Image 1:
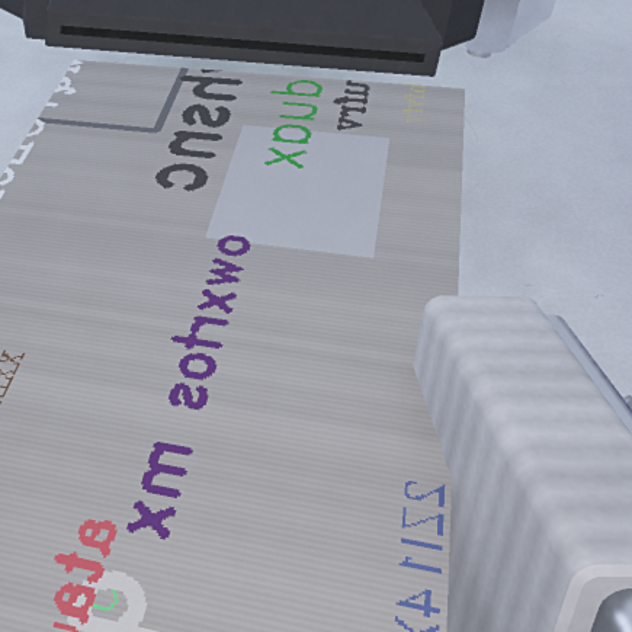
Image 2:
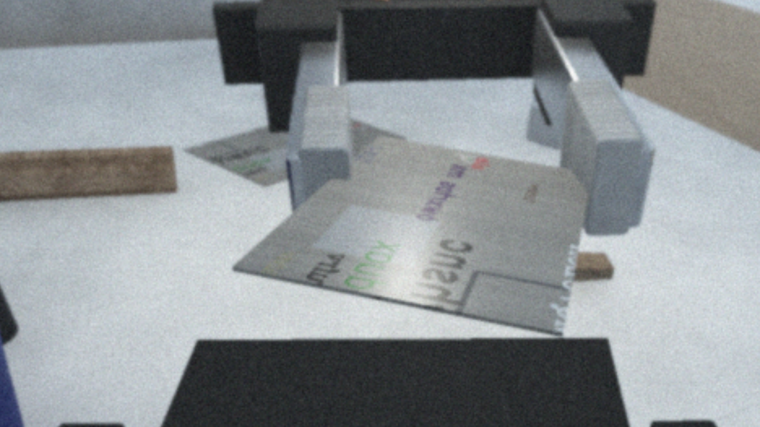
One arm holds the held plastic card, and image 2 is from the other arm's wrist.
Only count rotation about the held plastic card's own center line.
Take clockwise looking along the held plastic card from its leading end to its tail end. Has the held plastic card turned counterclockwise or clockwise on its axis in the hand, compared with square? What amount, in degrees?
Clockwise, 7.1 deg
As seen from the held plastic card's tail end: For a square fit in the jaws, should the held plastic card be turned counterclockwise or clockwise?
Clockwise
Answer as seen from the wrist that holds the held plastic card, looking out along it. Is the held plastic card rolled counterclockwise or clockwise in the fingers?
Counterclockwise
